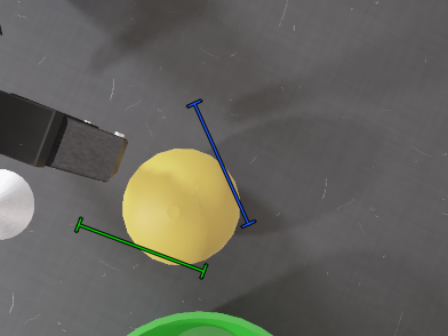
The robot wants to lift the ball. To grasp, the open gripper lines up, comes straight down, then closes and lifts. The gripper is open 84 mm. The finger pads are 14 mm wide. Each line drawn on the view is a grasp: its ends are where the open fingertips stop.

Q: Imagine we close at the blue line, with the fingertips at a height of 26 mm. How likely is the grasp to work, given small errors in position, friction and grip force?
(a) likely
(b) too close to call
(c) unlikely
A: c
